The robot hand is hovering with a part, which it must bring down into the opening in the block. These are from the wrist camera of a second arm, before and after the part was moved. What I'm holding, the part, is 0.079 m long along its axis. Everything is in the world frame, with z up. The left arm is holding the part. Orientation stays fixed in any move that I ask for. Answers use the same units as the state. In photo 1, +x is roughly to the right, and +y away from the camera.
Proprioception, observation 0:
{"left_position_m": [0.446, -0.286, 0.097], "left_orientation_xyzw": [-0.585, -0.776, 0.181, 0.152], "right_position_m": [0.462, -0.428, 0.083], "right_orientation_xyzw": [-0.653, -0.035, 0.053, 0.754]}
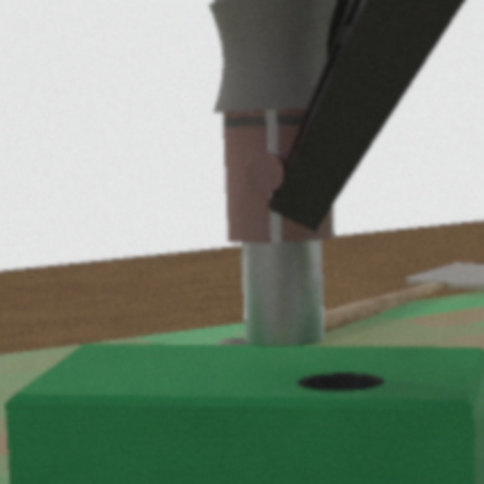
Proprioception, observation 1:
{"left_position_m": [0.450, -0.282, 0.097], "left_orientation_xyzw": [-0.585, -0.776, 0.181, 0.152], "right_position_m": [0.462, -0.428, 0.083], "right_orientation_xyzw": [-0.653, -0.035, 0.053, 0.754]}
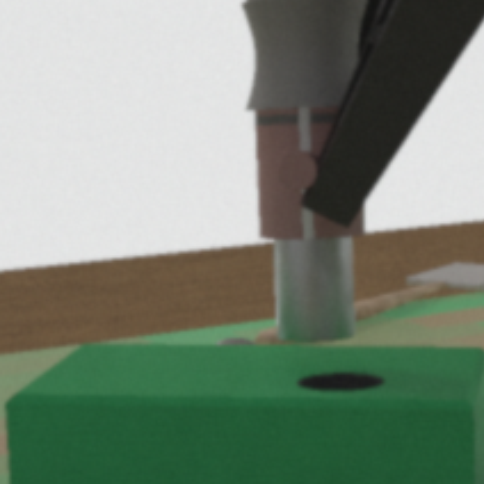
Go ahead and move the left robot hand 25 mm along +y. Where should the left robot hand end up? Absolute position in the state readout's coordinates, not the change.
[0.450, -0.257, 0.097]
